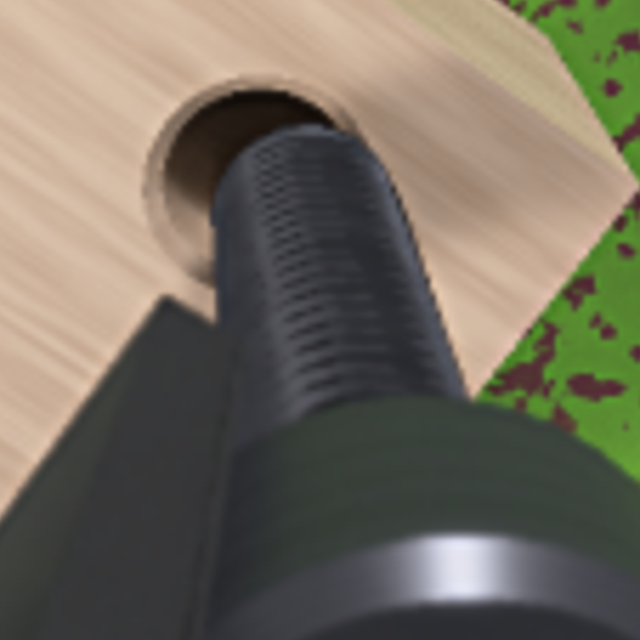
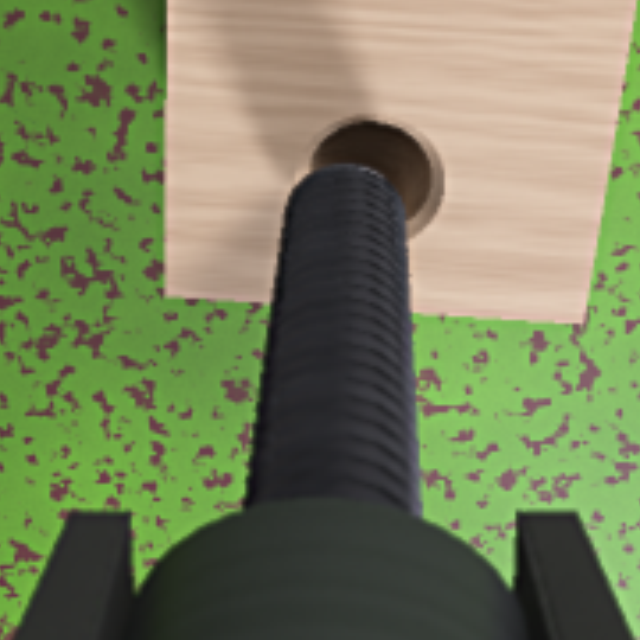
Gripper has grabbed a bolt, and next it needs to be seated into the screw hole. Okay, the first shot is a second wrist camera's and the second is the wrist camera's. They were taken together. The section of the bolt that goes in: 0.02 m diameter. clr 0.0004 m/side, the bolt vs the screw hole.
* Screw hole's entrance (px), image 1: (259,187)
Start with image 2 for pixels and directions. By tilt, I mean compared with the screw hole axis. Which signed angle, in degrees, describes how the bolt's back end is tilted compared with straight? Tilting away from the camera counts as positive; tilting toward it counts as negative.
+2.1°
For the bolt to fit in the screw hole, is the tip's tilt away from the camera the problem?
No
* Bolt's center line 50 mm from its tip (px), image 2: (335,425)
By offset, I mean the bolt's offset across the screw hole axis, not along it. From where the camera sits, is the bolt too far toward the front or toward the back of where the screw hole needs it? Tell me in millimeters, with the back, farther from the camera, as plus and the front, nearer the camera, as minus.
+2.2 mm
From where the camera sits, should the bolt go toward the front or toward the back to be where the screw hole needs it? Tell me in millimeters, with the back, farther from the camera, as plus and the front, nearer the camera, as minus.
-2.2 mm
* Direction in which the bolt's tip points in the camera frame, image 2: [0.04, -0.40, 0.92]
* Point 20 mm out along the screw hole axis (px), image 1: (263,262)
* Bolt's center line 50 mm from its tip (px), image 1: (351,443)
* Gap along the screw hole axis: 6.9 mm
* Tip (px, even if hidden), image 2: (344,215)
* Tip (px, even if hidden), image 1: (305,214)
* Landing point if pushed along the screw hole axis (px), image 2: (344,195)
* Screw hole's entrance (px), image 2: (369,183)
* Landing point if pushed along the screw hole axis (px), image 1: (302,189)
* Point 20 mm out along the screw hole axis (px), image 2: (370,243)
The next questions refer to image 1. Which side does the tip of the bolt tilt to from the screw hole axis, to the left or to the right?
Left
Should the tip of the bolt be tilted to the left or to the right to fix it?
The tip should be tilted to the right.
